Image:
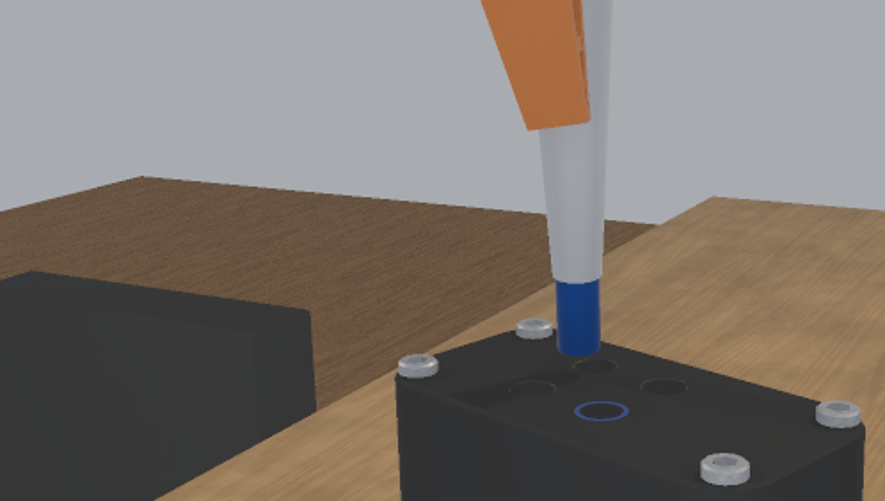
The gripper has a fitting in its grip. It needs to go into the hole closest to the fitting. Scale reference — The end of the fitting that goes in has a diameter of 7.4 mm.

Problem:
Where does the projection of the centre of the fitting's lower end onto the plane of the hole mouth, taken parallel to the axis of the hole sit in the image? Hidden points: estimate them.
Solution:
(579,371)
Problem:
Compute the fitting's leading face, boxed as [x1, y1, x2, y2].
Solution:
[557, 338, 600, 356]
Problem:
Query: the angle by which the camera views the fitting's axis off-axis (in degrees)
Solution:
65
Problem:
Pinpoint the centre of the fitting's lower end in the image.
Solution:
(579,347)
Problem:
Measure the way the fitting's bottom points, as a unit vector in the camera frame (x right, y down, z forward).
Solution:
[0.03, 0.94, 0.34]
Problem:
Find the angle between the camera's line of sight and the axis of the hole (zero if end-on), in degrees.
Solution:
71
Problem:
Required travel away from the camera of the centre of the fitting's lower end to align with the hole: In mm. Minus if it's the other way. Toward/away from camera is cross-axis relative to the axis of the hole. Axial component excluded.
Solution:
3.1
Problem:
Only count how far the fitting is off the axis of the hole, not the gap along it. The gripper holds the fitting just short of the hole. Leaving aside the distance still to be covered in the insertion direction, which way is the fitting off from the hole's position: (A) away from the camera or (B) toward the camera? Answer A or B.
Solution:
B
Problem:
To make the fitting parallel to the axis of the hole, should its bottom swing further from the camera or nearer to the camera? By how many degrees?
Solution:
6° nearer
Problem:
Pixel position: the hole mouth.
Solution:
(595,365)
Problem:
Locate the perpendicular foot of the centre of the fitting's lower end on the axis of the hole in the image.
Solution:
(595,341)
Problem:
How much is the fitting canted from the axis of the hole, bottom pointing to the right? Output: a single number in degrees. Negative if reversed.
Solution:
1
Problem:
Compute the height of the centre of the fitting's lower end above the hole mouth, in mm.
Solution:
4.4
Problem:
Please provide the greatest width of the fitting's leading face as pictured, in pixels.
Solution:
43
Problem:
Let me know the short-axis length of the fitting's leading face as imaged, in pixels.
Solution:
18
